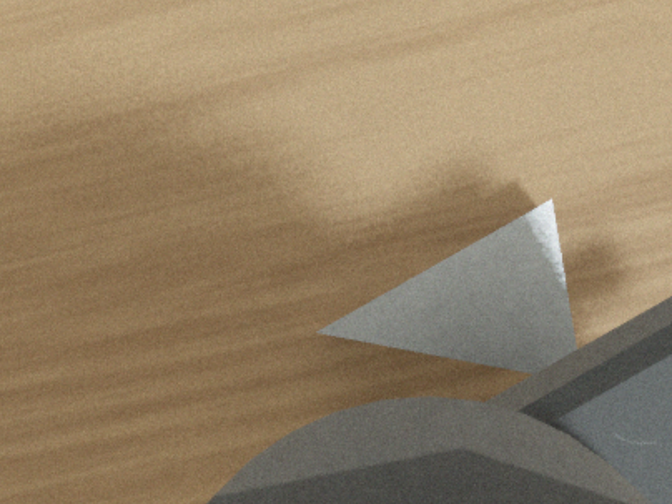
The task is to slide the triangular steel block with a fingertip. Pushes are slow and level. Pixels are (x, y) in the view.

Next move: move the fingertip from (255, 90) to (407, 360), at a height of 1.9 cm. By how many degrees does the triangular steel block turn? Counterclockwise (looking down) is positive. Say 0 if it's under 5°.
51
